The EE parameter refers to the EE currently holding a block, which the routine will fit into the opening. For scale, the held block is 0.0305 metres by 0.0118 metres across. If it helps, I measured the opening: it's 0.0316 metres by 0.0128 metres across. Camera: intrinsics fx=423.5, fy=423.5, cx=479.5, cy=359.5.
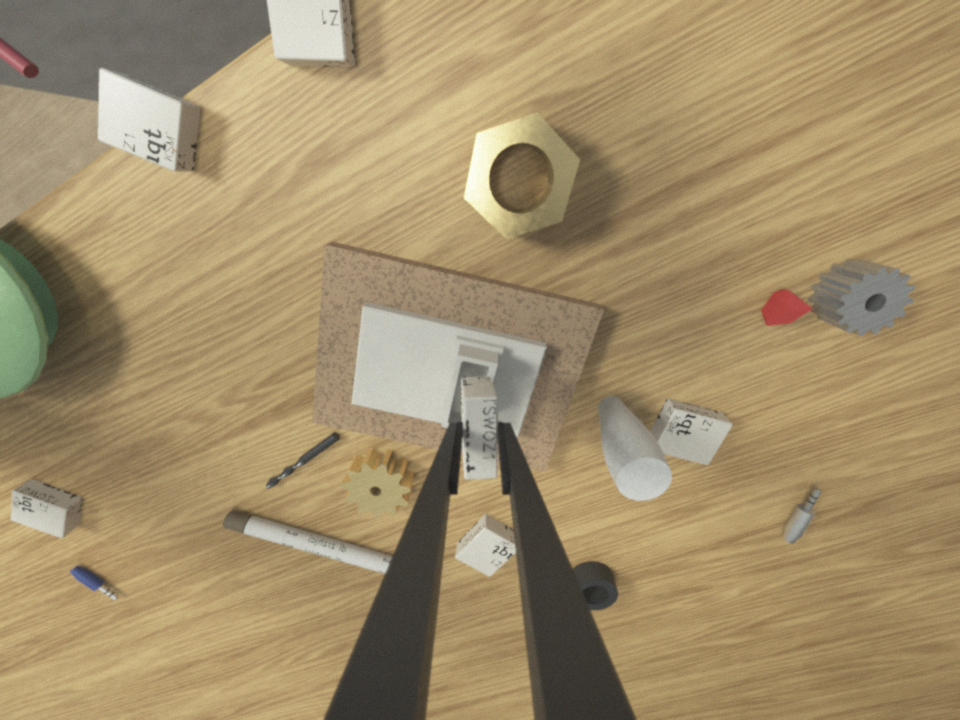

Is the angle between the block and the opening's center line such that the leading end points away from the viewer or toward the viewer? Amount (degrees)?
Away, 10.9°
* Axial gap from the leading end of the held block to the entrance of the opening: 12.2 mm
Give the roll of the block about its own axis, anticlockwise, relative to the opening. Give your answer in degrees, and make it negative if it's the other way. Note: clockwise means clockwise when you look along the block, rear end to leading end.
12.9
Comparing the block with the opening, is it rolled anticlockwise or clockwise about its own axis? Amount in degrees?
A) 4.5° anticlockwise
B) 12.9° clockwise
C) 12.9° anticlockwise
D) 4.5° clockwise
C
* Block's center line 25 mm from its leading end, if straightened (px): [472, 449]
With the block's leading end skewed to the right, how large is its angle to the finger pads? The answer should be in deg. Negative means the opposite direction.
-4.0
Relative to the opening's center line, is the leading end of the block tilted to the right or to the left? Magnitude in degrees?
Left, 5.3°
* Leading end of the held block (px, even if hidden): [476, 412]
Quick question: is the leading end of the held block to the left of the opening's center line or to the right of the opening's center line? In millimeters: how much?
Right, 3.9 mm
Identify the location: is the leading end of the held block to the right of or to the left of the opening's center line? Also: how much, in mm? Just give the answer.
Right, 3.9 mm
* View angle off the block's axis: 21.2°
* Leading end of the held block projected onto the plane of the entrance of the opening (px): [477, 397]
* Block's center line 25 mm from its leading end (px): [480, 438]
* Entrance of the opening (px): [468, 396]
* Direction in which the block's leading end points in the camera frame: [-0.07, -0.24, 0.97]
